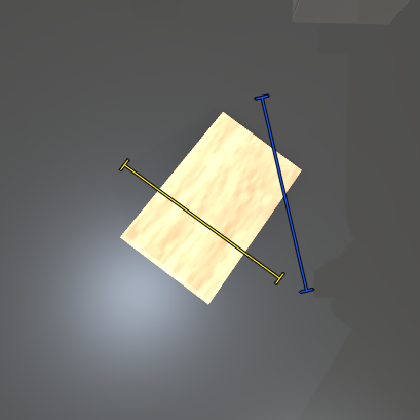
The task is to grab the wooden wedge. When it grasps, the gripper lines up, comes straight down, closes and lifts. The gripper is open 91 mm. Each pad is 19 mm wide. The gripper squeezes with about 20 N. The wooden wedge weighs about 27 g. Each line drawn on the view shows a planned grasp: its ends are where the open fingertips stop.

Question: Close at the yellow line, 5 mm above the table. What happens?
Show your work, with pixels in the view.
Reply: Open fingertips: (124, 165) and (279, 278)
Way in: clear.
The fingers overlap it by 13 mm from their tips.
Width at the pads: 47 mm
Once gripped, the pads press on it head-on.
Weight: about 27 g
Center of mass: (204, 218), 2 mm horizontally from the middle of where it's gripped
The pads can hold that.
Answer: It's held firmly, and lifts cleanly.
